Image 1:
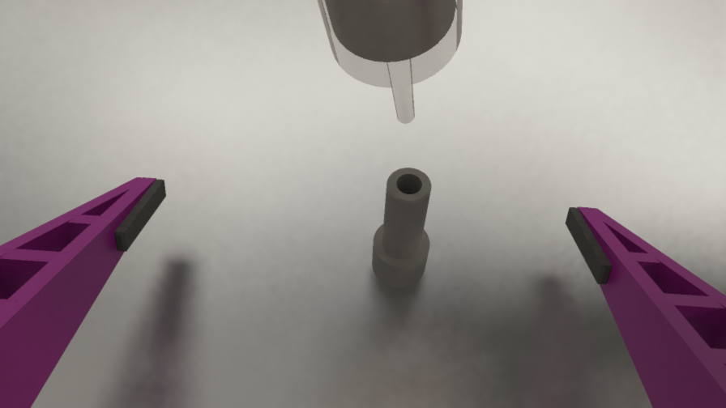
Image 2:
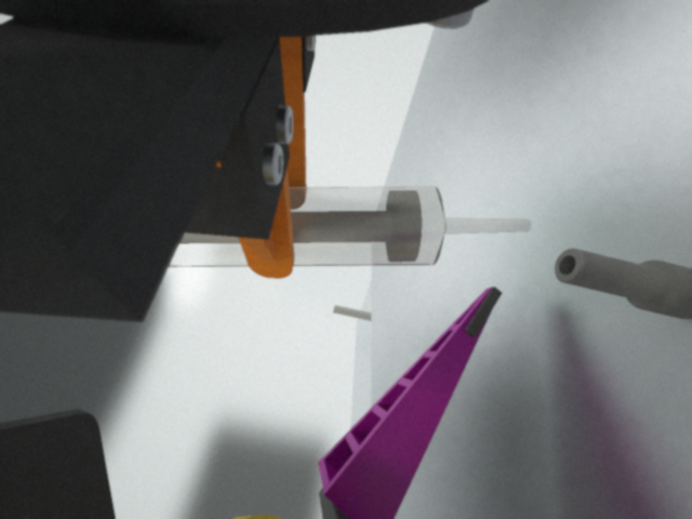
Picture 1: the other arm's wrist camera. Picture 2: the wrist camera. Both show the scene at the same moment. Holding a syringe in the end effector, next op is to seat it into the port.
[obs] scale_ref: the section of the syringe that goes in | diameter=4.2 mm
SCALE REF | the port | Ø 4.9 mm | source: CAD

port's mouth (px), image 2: x=567, y=265
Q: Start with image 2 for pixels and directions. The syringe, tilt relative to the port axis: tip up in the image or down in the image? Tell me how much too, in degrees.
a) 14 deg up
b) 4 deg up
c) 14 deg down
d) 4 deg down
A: a
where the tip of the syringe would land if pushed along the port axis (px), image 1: x=402, y=148
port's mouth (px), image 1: x=409, y=184
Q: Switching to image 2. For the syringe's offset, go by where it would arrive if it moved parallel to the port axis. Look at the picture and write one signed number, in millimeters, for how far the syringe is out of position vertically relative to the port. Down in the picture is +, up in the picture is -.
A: -7.1 mm
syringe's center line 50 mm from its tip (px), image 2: x=328, y=227
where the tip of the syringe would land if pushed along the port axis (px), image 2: x=561, y=233
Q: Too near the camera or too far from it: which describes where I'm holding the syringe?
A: Too far from it.
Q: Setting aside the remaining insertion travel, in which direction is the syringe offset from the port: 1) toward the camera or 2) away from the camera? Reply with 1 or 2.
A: 2
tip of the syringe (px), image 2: x=527, y=225
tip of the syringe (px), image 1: x=405, y=116
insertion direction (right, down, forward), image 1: [-0.01, 0.56, 0.83]
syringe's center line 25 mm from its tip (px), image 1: x=394, y=27
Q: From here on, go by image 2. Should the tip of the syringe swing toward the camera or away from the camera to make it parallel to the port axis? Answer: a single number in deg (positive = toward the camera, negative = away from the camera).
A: -1
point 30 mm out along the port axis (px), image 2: x=449, y=236
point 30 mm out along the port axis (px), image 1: x=424, y=65
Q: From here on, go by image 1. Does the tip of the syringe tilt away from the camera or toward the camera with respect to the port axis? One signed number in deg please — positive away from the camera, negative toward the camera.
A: 12
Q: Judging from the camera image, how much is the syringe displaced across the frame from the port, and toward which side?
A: 2.1 mm toward the left
